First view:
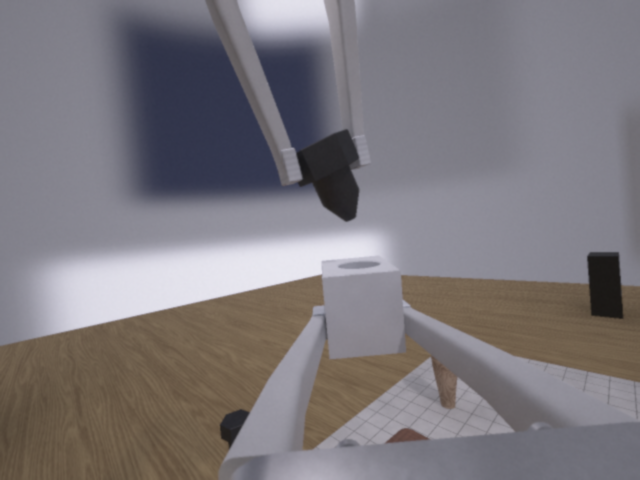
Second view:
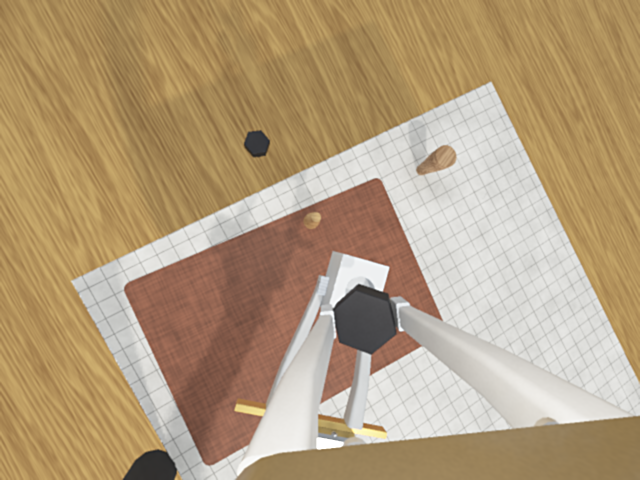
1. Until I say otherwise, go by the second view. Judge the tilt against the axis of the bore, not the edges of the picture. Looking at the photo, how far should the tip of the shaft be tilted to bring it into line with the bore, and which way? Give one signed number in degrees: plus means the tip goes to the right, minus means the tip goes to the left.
-22°
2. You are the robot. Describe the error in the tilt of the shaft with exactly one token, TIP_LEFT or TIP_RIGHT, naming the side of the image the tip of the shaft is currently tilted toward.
TIP_RIGHT
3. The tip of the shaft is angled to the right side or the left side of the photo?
It is angled to the right side.
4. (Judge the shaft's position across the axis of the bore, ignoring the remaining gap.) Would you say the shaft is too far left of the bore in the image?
Yes
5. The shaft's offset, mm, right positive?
-2.7 mm
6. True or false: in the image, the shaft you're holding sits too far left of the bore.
True
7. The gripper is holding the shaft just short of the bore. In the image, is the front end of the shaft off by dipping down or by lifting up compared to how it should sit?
up
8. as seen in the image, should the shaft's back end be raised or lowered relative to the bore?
it should be raised.
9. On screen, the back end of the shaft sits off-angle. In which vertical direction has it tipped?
Down
